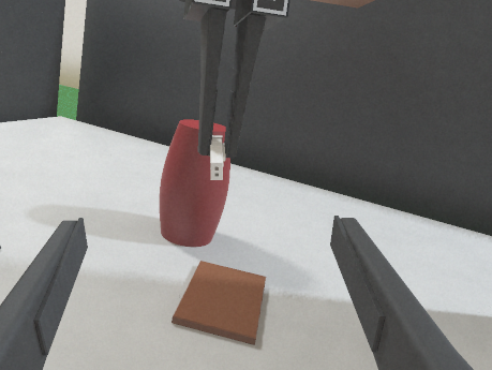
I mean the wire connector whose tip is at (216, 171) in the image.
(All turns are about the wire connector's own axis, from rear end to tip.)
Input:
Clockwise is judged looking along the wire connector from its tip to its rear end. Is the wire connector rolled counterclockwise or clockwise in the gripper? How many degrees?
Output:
counterclockwise, 8 deg
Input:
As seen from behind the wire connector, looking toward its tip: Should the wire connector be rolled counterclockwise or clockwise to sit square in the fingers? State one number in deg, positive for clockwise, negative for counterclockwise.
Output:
-8
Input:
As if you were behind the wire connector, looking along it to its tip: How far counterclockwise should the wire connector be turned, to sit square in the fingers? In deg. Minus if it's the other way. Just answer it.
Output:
8
